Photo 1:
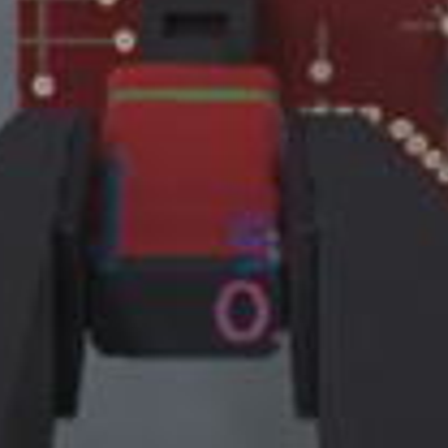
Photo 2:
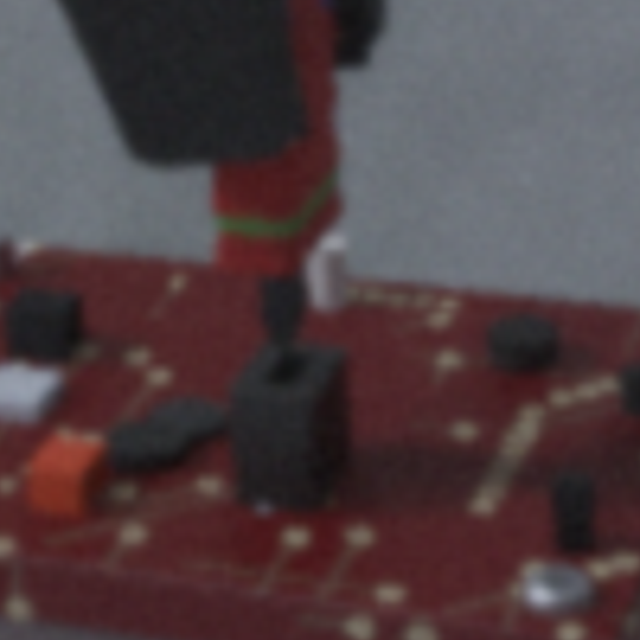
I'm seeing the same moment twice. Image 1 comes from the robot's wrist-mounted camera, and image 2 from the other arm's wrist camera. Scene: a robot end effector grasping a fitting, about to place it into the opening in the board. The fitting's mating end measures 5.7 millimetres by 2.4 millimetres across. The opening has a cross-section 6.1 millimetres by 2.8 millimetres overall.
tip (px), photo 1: (195, 43)
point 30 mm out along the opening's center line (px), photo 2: (268, 40)
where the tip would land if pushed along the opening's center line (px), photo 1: (195, 26)
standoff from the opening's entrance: 2.7 mm
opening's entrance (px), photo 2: (288, 369)
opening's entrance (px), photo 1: (195, 25)

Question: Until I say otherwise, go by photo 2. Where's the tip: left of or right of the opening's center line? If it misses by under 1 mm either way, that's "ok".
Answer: ok
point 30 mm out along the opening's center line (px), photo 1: (192, 245)
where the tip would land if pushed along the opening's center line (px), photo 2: (289, 369)
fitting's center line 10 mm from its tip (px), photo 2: (280, 233)
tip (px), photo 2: (287, 340)
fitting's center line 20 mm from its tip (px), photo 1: (190, 183)
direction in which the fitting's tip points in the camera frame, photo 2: [0.10, 0.95, 0.31]

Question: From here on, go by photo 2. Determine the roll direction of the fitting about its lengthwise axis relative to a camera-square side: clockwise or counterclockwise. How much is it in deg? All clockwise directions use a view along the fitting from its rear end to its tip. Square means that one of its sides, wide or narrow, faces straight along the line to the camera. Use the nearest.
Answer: Hard to tell from this view: probably between 56° clockwise and 12° clockwise. A closer look or another angle would help.
